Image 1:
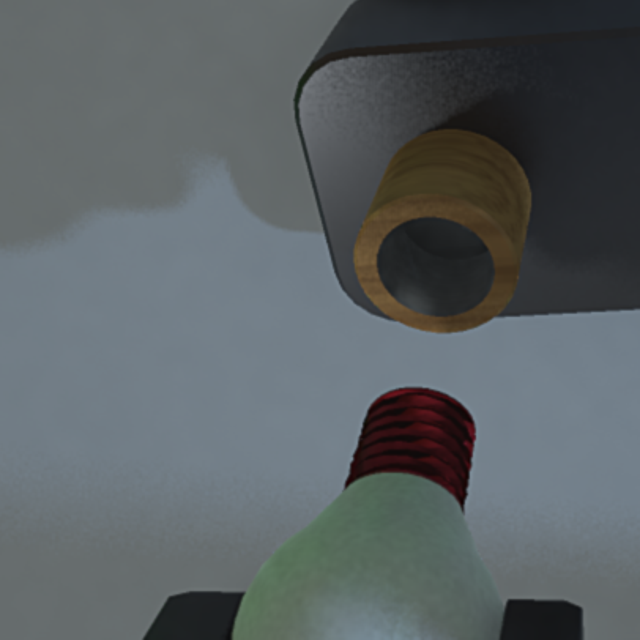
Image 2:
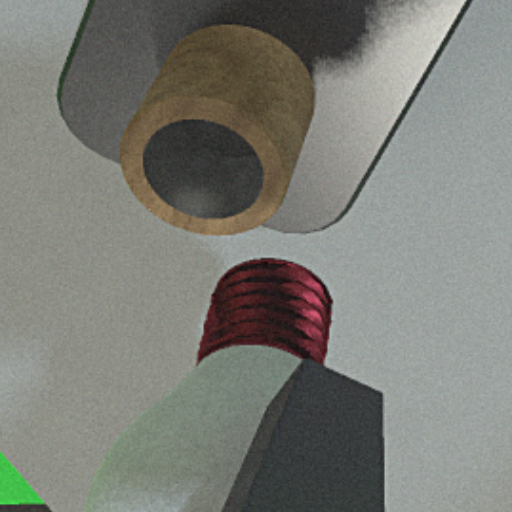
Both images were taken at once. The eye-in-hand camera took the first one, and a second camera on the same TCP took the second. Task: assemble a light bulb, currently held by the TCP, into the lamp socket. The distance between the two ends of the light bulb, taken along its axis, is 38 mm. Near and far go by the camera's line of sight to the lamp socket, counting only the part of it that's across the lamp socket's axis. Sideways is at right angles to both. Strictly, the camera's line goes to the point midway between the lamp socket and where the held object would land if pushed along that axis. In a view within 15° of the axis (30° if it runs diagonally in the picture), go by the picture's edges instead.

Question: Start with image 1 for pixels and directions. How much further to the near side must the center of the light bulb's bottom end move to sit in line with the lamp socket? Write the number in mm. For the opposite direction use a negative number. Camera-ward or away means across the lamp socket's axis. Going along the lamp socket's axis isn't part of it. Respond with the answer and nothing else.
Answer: 11.1
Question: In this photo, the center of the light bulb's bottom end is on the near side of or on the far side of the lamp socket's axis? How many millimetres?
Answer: far side, 11.1 mm
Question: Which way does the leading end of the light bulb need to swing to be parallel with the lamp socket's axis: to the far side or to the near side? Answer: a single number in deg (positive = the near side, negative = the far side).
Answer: -5
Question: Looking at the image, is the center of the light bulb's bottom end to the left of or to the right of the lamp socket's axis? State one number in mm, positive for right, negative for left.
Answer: 3.0
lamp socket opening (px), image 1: [435, 268]
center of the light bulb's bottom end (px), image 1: [421, 424]
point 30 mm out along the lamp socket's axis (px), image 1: [379, 455]
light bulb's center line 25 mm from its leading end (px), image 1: [374, 632]
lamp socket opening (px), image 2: [203, 170]
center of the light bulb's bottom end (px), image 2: [273, 299]
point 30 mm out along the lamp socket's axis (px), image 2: [110, 373]
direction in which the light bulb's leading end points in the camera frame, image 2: [-0.02, -0.57, 0.82]
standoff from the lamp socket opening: 12.4 mm
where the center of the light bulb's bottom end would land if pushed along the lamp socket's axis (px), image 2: [297, 223]
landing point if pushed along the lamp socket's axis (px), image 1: [439, 353]
